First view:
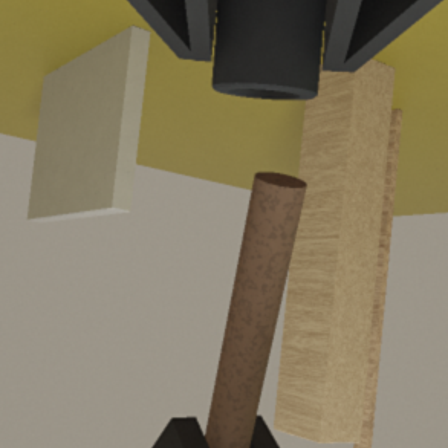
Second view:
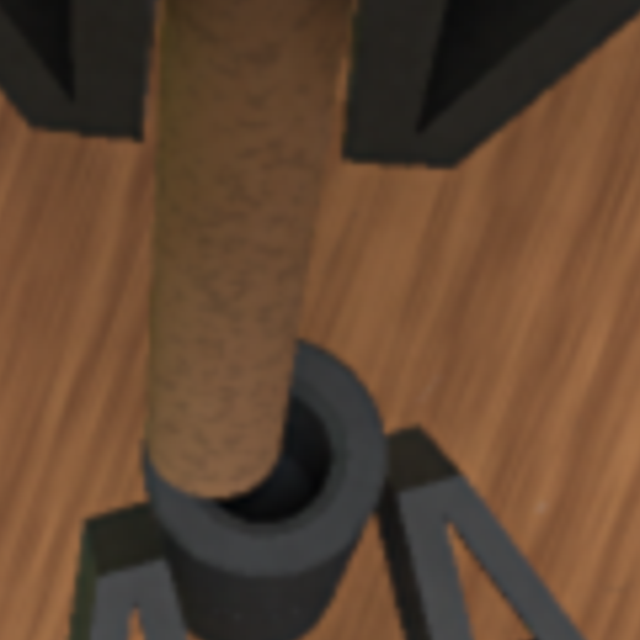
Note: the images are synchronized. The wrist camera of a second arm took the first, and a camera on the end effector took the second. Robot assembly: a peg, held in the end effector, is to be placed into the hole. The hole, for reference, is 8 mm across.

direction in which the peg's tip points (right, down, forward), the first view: [0.18, -0.91, -0.37]

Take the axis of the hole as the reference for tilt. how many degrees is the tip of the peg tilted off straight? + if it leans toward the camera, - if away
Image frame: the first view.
+14°

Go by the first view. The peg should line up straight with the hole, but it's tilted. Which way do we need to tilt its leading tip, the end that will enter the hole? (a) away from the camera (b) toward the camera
a
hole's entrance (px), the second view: [264, 453]
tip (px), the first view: [280, 179]
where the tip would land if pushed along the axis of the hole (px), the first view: [287, 95]
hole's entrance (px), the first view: [264, 93]
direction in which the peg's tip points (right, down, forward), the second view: [-0.02, 0.26, 0.97]
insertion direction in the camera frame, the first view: [0.08, -0.99, -0.14]
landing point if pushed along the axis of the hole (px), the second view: [212, 469]
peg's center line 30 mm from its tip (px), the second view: [243, 129]
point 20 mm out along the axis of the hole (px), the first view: [252, 242]
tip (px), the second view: [212, 434]

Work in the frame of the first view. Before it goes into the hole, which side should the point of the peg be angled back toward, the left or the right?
It should be angled back toward the left.

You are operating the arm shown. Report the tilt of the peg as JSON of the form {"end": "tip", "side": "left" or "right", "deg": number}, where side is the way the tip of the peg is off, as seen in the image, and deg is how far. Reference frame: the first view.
{"end": "tip", "side": "right", "deg": 6}
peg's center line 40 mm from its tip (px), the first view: [230, 426]
